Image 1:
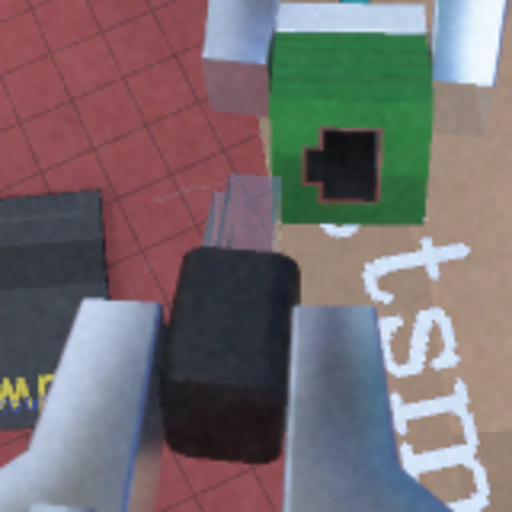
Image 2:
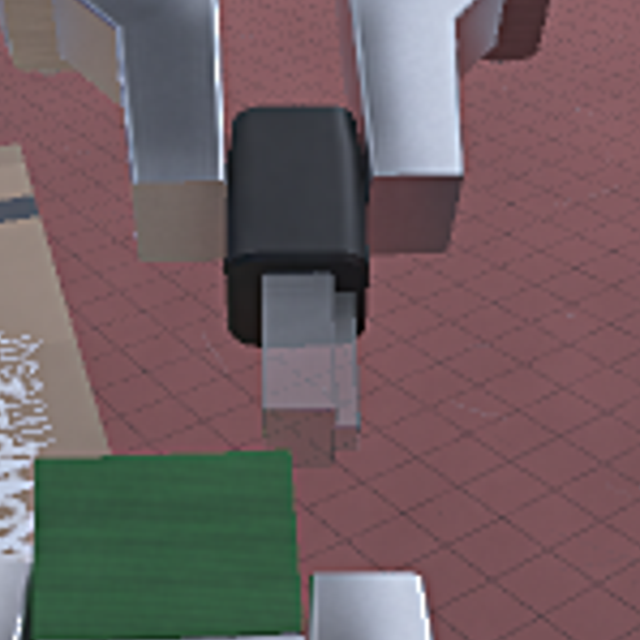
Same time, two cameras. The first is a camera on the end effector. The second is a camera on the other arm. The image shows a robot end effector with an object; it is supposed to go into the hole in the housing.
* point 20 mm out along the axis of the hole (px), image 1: [350, 274]
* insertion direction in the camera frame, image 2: [0.06, 0.78, -0.63]
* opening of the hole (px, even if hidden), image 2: [169, 507]
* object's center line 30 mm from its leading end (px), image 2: [294, 185]
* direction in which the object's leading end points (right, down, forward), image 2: [0.01, 0.76, -0.65]
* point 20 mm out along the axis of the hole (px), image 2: [165, 317]
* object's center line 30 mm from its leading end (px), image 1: [226, 392]
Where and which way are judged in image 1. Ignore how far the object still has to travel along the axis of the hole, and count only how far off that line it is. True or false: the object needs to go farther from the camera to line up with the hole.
False
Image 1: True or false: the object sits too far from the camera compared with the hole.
True
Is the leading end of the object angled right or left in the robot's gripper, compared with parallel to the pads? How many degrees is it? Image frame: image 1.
right, 2.9°
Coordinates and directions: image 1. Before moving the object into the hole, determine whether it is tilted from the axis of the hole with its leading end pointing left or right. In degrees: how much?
right, 2.8°
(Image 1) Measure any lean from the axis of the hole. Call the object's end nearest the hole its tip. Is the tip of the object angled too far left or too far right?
Too far right
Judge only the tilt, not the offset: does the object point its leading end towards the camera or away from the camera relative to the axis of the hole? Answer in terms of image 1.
towards
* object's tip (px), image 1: [256, 206]
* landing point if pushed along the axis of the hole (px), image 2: [304, 508]
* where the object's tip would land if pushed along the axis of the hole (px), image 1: [260, 172]
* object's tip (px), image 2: [299, 441]
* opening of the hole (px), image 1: [350, 166]
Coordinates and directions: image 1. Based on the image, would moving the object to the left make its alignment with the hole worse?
Yes
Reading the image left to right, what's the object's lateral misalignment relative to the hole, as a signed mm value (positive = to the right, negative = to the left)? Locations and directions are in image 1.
-12.0 mm
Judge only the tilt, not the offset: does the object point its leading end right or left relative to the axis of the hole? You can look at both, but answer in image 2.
left
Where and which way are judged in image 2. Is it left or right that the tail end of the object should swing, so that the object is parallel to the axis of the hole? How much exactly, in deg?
left, 2.8°
